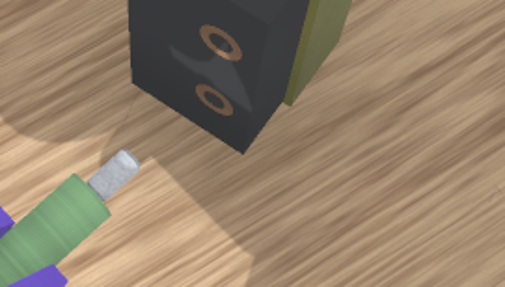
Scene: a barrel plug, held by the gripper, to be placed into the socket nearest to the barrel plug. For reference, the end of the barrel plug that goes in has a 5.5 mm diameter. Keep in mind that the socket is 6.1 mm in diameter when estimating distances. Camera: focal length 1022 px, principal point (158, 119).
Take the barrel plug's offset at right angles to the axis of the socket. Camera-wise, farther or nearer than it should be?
Nearer

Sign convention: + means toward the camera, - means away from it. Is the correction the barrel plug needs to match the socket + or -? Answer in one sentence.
The correction is -.

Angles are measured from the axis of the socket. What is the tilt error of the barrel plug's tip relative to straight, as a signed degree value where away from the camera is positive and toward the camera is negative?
-8°

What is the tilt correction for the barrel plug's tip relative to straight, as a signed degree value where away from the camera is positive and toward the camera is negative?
+8°

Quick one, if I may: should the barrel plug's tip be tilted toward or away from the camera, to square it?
Away

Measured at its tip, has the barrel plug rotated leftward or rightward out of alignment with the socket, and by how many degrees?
Rightward, 10°

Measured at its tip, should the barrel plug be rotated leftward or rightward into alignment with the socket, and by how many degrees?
Leftward, 10°

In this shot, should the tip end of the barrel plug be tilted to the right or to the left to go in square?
It should be tilted to the left.
